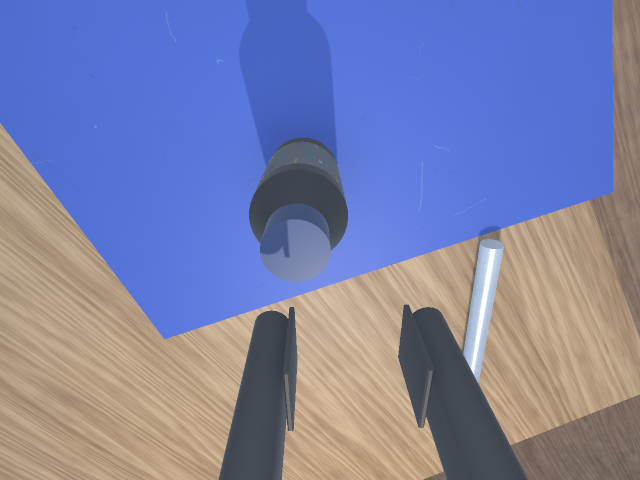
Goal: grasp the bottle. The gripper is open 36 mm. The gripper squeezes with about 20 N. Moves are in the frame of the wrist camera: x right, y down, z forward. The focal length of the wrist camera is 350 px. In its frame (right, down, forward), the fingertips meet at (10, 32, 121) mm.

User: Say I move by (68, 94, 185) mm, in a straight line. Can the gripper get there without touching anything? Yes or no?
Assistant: Yes
